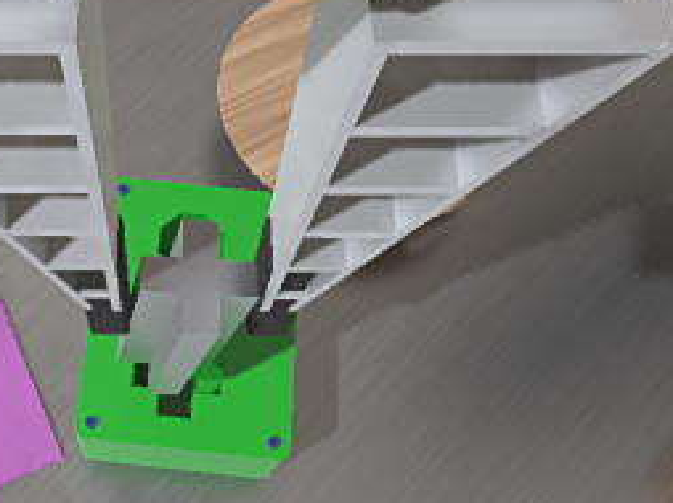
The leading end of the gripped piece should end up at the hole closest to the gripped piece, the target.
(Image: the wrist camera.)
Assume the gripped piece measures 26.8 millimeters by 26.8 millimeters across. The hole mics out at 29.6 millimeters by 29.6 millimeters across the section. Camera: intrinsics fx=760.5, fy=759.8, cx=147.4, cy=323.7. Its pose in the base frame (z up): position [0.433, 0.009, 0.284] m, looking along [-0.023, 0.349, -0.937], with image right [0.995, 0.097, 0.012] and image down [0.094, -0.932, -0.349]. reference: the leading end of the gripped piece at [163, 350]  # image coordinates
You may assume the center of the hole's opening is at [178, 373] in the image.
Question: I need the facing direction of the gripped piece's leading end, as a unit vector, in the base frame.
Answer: [-0.11, 0.03, -0.99]
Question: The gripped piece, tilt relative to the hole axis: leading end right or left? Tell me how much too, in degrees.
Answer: 6 deg left
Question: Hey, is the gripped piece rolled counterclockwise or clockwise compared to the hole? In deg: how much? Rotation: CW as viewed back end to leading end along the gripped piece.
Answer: 5 deg counterclockwise
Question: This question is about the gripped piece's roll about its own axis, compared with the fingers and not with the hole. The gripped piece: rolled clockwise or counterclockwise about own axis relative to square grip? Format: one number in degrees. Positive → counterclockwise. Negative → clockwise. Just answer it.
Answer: 0
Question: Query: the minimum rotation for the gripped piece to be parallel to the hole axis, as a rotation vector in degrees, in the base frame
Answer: [-2, -6, 0]
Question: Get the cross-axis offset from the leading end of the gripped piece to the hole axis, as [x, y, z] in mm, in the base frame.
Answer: [5.9, 3.0, 0.0]
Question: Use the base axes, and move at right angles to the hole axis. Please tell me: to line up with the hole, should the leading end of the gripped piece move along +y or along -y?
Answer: +y
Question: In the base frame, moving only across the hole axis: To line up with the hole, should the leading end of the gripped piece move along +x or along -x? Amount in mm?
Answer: 5.9 mm +x
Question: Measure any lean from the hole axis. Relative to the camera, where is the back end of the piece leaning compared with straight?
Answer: Toward the camera
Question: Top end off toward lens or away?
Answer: toward
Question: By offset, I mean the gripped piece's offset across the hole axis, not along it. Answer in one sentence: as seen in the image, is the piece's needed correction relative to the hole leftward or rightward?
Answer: Its needed correction is rightward.
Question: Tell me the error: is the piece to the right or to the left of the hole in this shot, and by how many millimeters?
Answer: To the left, 5.7 millimeters
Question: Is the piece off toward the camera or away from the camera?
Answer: toward the camera
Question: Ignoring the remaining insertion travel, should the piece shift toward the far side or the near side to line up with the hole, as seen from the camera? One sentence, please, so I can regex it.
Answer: It should shift toward the far side.
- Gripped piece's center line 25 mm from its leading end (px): [176, 324]
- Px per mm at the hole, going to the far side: 2.8
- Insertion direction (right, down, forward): [-0.01, 0.35, 0.94]
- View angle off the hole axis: 17 deg
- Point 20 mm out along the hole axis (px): [181, 354]
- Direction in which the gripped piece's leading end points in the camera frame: [-0.12, 0.30, 0.94]
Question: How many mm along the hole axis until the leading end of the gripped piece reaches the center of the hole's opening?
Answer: Can't tell exactly from this far: roughly 19 to 46 mm. A closer look would settle it.
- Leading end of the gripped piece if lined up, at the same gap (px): [183, 342]
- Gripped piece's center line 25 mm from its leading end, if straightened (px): [166, 320]
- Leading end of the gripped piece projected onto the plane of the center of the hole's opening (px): [160, 379]
